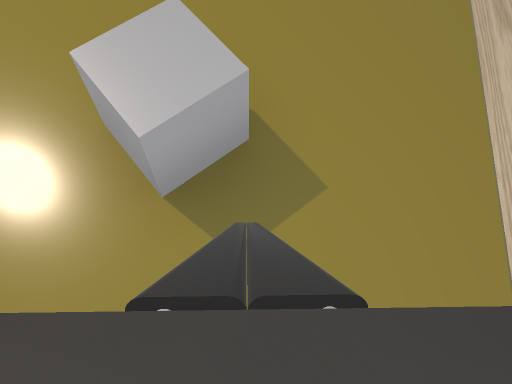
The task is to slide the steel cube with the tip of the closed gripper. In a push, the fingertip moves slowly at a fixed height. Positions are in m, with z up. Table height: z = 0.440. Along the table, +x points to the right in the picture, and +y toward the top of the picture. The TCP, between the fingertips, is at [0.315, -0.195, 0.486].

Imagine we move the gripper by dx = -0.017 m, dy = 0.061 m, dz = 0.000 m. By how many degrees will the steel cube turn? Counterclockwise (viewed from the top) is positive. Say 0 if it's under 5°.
11

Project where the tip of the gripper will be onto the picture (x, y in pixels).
[206, 86]

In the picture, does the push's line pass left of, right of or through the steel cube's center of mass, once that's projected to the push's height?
Right of it

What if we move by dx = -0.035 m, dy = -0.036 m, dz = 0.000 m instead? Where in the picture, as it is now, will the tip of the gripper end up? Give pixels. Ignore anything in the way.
[132, 338]

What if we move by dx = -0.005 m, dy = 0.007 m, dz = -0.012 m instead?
[232, 224]

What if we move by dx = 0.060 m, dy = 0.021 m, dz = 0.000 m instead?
[411, 177]

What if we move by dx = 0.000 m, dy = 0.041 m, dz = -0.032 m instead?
[247, 169]
